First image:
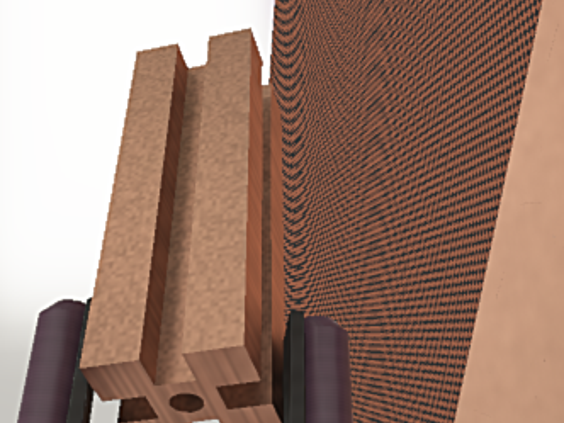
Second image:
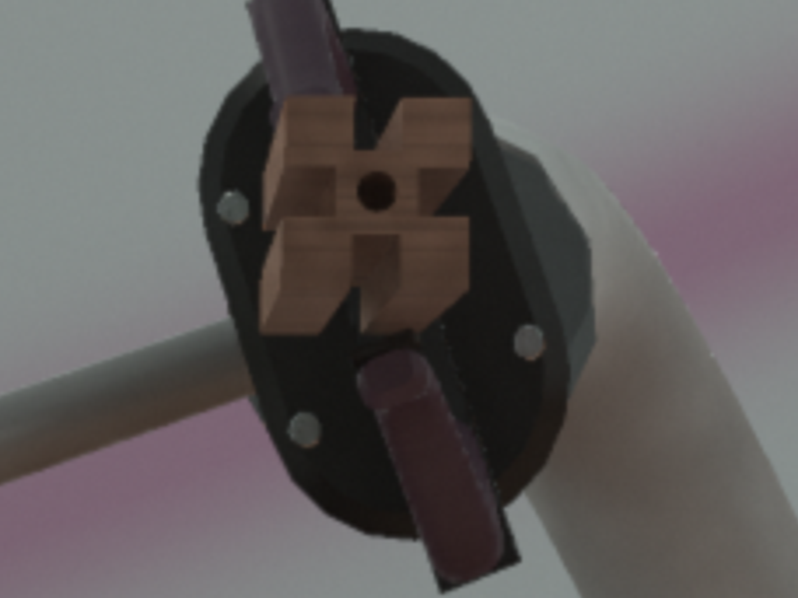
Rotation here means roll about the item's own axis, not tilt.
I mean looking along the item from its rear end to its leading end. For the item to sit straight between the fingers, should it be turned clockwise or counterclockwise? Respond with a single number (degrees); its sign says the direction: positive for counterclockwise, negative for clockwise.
-20
